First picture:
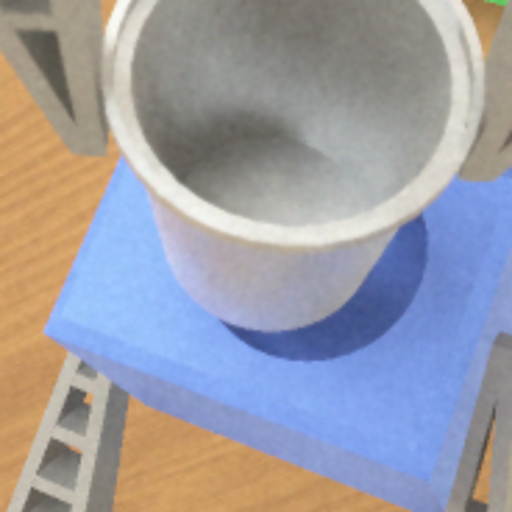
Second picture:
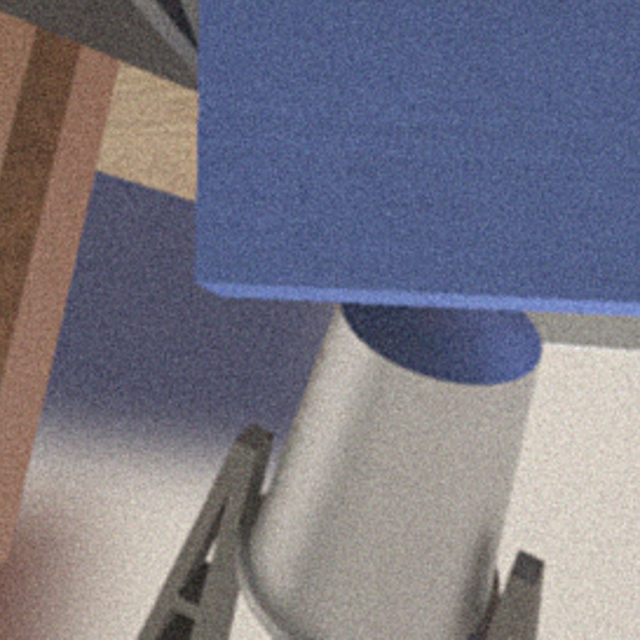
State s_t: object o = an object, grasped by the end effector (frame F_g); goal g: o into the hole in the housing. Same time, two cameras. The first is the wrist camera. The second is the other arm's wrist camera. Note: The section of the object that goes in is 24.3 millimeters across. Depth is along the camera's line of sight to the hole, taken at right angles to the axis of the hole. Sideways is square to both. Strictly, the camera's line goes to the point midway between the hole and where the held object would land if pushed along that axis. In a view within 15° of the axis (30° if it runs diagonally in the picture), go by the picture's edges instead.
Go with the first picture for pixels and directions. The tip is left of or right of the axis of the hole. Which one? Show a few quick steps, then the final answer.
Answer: Tip at [268, 228], hole at [309, 246]
Gap along the axis ≈ 8.3 mm
Pushed straight in, it lands at [281, 250]
Its miss has a component of 26.9 px left
Scale that way ≈ 8.35 px/mm
Offset = 26.9 / 8.35 = 3.2 mm
Final answer: left
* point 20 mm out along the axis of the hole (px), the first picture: [280, 189]
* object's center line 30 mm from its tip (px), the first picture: [286, 105]
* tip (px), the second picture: [441, 320]
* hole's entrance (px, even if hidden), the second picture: [419, 246]
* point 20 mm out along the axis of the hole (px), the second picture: [410, 406]
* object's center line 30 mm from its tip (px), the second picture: [382, 524]
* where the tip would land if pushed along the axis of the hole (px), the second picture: [445, 252]
